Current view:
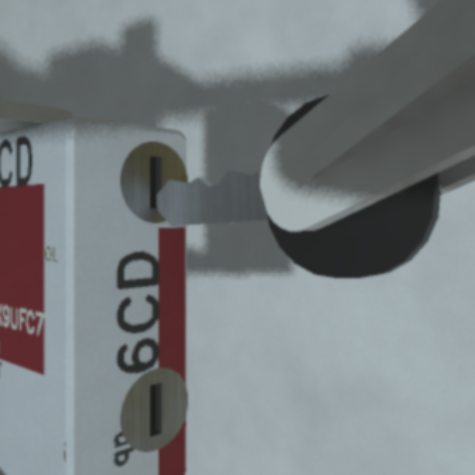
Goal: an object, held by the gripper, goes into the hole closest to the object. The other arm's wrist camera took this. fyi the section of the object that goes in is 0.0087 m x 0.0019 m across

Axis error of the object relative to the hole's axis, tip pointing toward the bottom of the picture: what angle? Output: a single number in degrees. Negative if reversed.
3
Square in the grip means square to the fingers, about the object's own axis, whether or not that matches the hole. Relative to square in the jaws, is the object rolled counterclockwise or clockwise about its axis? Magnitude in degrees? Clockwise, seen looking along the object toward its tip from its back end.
1 degree counterclockwise
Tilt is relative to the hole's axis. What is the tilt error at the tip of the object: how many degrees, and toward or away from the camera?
11° toward the camera
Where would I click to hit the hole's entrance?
(155, 182)
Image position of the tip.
(160, 202)
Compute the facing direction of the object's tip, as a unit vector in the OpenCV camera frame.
[-0.86, 0.06, 0.50]
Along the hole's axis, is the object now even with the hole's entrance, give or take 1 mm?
yes
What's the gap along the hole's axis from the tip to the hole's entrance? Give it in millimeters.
0.9 mm
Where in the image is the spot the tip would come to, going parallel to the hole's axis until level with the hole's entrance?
(157, 202)
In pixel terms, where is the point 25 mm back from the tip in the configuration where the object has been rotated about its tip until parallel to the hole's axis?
(261, 200)
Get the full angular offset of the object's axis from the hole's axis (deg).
12
